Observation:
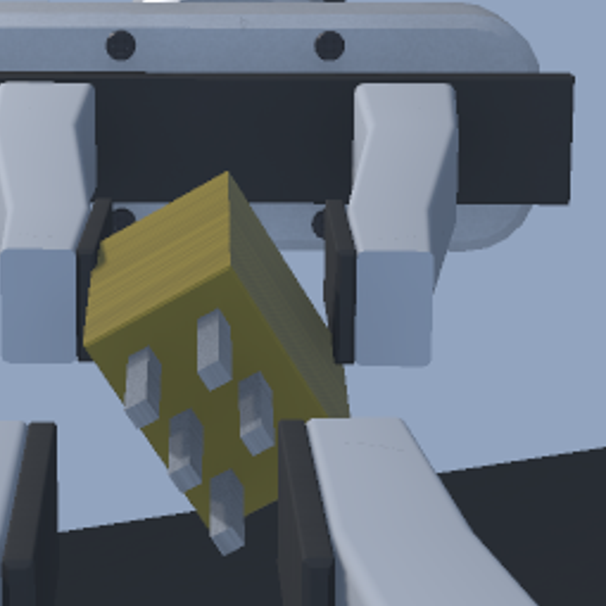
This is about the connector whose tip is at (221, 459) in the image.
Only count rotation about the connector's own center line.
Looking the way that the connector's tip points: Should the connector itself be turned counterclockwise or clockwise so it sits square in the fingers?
Counterclockwise

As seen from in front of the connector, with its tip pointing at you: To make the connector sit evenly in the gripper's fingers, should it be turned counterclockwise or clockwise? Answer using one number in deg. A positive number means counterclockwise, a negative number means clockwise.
-30.9

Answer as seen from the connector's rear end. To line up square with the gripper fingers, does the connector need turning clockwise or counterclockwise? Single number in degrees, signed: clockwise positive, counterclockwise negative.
-30.9

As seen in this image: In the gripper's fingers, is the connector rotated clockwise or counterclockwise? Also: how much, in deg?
Counterclockwise, 30.9°
